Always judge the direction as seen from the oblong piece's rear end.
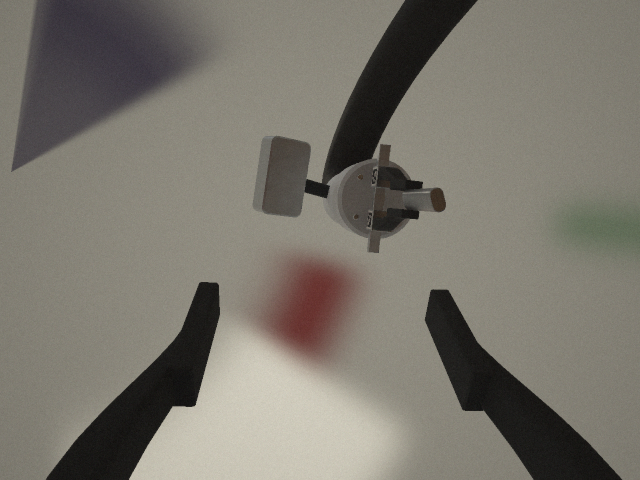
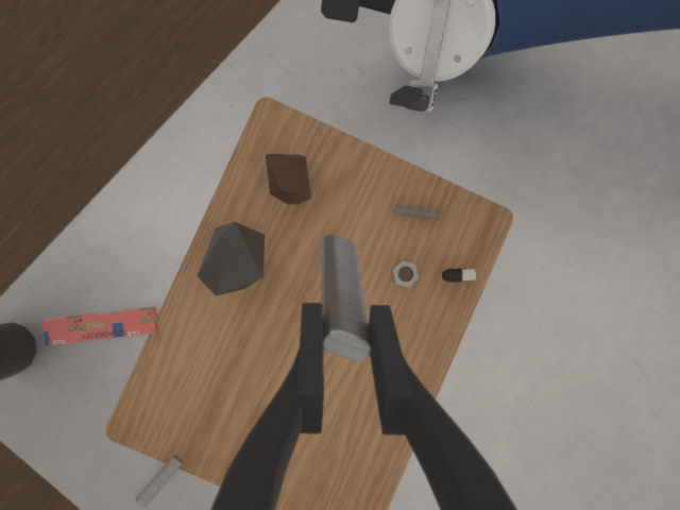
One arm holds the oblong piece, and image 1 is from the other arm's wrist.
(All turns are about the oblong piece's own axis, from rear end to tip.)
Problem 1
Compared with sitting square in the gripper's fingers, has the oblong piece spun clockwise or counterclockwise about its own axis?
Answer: Clockwise

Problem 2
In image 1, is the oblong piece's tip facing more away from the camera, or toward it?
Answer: Toward
